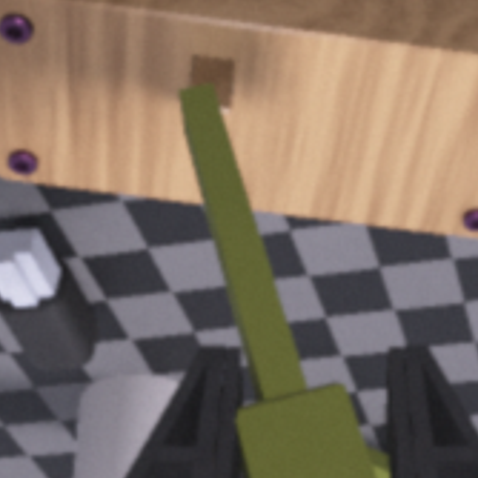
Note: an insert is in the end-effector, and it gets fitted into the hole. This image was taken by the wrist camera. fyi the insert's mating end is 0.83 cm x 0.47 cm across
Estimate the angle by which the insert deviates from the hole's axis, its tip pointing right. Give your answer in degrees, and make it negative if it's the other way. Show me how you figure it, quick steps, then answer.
Tip at (197, 107)
50 mm back along its center line: (294, 439)
If it were straight, that would be at (138, 450)
The difference has a component of 153.1 px right
At about 9.64 px/mm, that's 153.1 / 9.64 = 15.9 mm
Its rear end leans asin(15.9 / 50) = 19° that way, so its tip points left
Answer: -19
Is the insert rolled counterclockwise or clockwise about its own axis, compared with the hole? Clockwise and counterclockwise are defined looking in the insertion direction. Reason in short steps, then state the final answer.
Across its tip, its midline runs from (180, 111) to (214, 104)
Matched to the hole, that would run from (180, 109) to (214, 105)
So it's rolled about 8° counterclockwise
Answer: Counterclockwise
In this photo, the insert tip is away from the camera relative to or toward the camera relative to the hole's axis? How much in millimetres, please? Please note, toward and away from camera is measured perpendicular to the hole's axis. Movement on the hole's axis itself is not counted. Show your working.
Tip at (197, 107), hole at (210, 84)
Gap along the axis ≈ 4.6 mm
Pushed straight in, it lands at (201, 84)
Its miss has a component of 1.3 px away from the camera
Scale that way ≈ 5.17 px/mm
Offset = 1.3 / 5.17 = 0.3 mm
Answer: Away, 0.3 mm
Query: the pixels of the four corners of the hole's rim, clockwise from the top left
(192, 56), (235, 62), (228, 111), (187, 105)
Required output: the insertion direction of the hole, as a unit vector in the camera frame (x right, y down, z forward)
[0.04, -0.67, 0.74]
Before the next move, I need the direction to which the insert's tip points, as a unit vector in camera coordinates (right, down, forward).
[-0.28, -0.66, 0.70]
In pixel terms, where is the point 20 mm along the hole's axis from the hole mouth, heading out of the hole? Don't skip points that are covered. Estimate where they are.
(192, 194)
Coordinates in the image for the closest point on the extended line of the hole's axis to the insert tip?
(207, 107)
